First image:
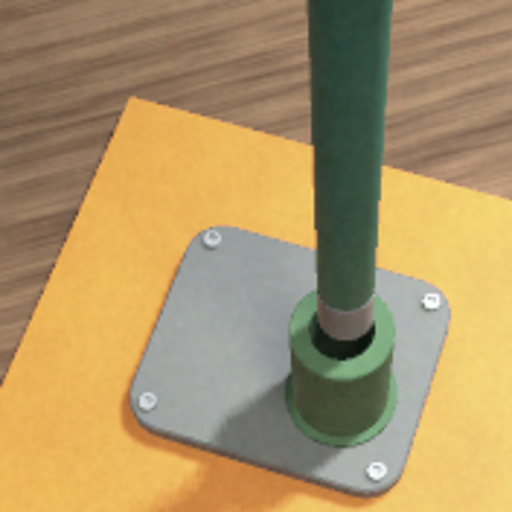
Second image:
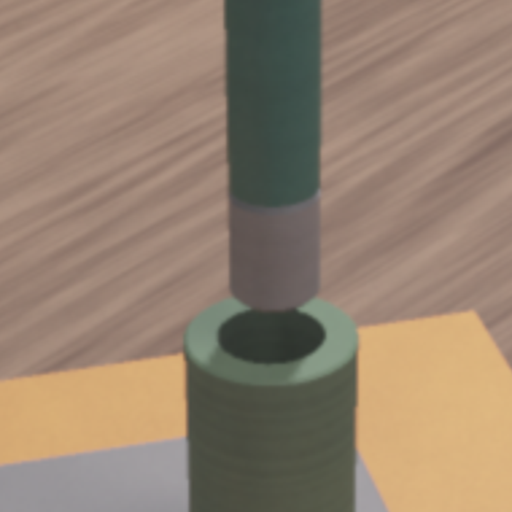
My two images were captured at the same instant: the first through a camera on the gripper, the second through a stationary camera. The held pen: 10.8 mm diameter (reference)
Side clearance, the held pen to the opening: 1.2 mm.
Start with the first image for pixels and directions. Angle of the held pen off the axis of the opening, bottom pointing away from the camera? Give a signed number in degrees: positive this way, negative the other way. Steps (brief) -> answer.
If it were straight, the held pen would be seen about 25° from end-on
It's seen about 25° from end-on
Its upper end leans 25 - 25 = 0°
Answer: 0

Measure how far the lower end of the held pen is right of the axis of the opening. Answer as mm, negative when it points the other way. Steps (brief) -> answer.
Bottom at x=345, y=317, opening at x=341, y=329
Gap along the axis ≈ 5.4 mm
Pushed straight in, it lands at x=345, y=329
Its miss has a component of 3.3 px right
Scale that way ≈ 5.0 px/mm
Offset = 3.3 / 5.0 = 0.7 mm
Answer: 0.7

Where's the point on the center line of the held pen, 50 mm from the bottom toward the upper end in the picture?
x=347, y=183

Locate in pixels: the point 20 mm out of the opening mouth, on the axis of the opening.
x=342, y=284

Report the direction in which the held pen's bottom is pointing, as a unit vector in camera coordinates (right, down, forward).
[0.01, 0.35, 0.93]

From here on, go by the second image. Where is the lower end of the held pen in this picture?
x=274, y=293

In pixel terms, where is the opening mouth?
x=271, y=335

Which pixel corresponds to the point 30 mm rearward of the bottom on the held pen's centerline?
x=273, y=56

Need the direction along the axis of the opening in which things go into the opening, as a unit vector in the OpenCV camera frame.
[0.04, 0.75, 0.66]

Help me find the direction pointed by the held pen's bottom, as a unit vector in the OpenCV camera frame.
[0.04, 0.75, 0.66]

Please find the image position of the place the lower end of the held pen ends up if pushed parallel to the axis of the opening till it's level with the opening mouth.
x=274, y=332
